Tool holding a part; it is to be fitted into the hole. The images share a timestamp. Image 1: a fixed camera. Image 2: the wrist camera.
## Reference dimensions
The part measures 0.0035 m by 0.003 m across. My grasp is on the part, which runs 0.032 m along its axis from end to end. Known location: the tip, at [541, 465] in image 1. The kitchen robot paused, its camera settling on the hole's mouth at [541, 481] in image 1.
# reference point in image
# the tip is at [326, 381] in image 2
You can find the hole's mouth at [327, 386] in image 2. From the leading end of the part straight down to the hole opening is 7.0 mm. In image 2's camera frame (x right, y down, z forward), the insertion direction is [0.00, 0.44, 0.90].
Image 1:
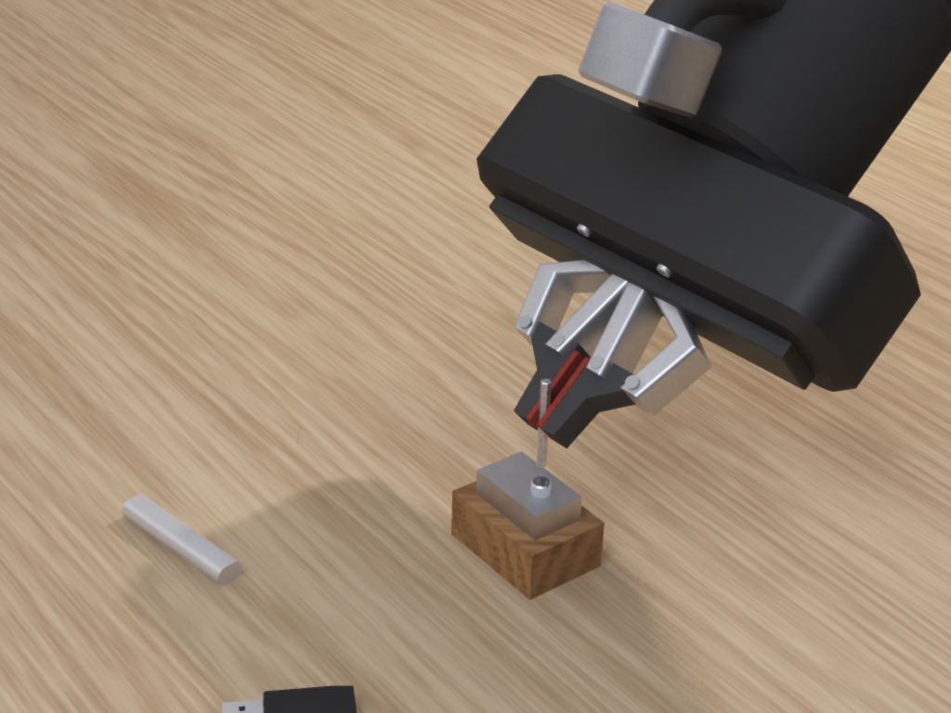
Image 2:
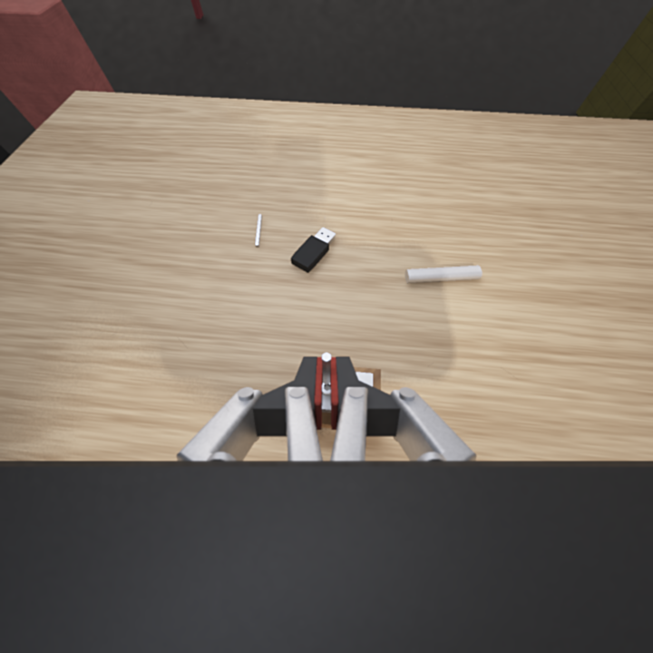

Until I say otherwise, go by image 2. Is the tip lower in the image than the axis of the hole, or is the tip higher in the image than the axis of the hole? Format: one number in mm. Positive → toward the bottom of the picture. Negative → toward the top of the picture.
-0.9

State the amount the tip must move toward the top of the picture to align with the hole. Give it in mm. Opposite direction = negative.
-0.9

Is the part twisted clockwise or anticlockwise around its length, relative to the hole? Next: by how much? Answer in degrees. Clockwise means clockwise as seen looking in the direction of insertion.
anticlockwise, 5 deg
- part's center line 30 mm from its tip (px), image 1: [545, 386]
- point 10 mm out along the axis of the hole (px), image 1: [542, 456]
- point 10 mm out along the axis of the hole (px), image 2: [327, 381]
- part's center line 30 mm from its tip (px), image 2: [326, 358]
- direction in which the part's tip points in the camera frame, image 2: [0.00, 0.44, 0.90]
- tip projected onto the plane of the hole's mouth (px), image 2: [326, 384]
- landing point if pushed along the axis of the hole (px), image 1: [540, 483]
